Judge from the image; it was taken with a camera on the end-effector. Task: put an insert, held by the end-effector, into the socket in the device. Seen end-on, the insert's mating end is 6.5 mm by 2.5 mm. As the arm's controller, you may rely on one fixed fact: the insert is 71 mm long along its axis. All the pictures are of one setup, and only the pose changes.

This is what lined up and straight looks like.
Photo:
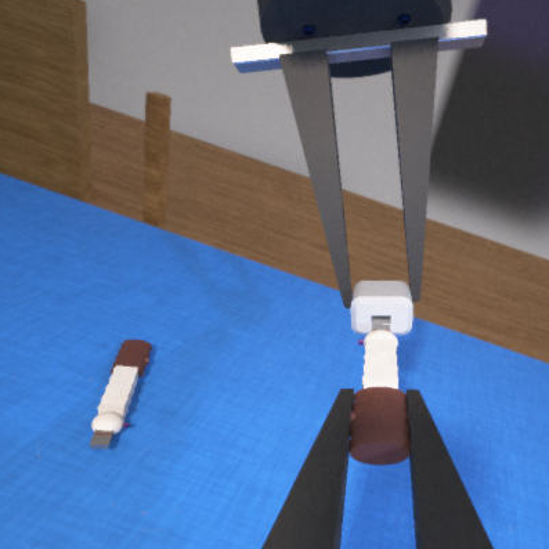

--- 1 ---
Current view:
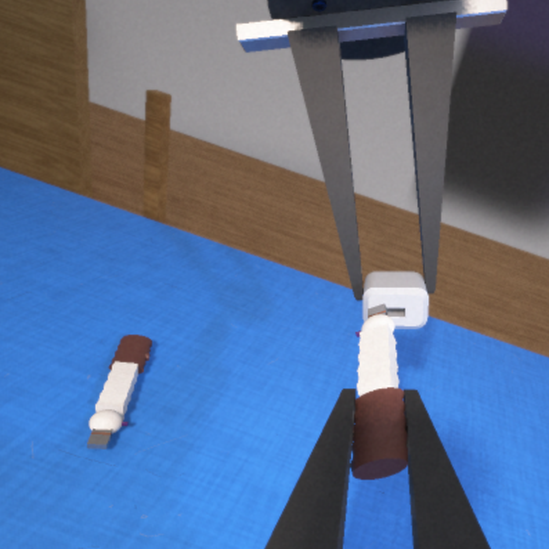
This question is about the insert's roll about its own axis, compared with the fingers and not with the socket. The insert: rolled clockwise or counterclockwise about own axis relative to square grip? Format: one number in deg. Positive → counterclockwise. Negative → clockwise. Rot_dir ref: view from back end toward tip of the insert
20.8
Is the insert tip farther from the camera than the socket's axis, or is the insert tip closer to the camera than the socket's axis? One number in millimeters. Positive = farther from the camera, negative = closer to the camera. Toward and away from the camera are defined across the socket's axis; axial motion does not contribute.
-1.8
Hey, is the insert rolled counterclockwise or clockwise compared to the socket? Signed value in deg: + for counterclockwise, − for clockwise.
20.9
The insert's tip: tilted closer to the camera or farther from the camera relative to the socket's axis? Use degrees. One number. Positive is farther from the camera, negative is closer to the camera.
-9.8
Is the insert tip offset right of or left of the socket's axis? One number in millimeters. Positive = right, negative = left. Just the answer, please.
-6.1

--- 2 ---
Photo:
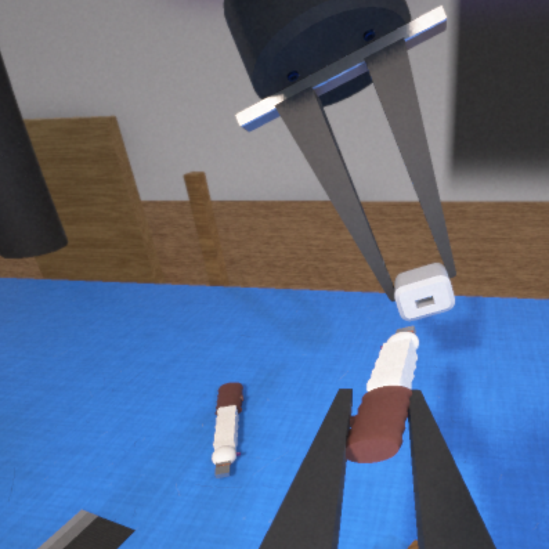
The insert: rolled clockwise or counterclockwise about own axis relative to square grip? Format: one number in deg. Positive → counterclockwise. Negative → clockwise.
18.1
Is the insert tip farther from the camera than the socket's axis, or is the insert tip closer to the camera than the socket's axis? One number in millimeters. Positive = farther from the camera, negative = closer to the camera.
1.1
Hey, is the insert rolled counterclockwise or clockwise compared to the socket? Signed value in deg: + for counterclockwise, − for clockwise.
-0.2
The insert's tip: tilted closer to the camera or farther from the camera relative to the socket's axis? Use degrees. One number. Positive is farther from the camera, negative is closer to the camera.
1.5
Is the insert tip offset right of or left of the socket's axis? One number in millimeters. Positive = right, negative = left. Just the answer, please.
-7.8

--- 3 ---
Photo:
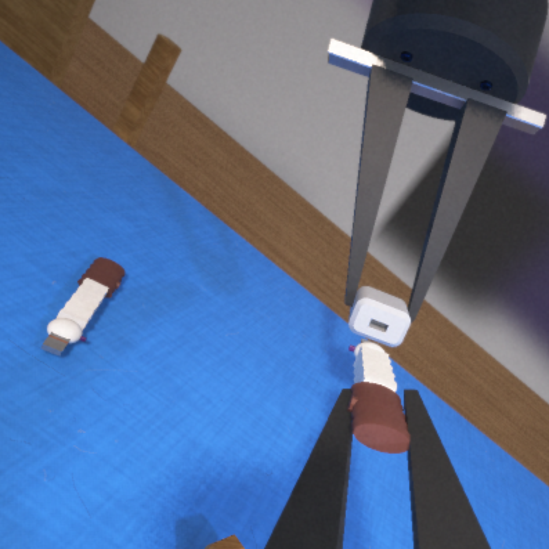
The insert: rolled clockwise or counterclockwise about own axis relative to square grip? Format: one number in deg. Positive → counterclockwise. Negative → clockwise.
-20.3
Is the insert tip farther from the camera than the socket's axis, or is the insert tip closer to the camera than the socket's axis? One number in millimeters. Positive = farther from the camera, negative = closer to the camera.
1.2
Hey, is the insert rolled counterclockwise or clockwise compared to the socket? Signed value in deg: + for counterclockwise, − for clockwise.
1.4
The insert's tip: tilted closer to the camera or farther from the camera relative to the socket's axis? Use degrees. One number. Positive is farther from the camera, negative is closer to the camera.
4.1
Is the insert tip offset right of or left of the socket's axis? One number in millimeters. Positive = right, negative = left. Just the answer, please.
-4.0

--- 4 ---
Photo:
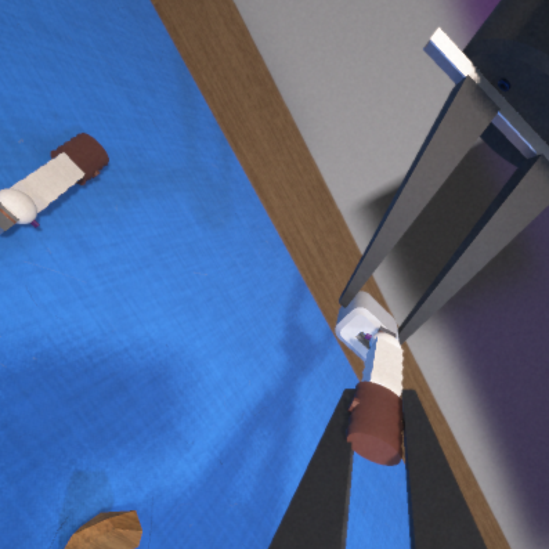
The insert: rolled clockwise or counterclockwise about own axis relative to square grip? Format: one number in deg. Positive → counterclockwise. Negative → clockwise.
-28.5
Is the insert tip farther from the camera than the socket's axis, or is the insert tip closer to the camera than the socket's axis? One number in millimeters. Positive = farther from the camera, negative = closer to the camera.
-4.3
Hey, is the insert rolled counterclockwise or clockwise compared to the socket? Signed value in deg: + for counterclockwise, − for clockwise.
17.1
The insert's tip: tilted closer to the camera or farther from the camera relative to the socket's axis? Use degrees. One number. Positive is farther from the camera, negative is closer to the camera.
1.5
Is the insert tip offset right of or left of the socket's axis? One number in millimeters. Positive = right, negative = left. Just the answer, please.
8.0
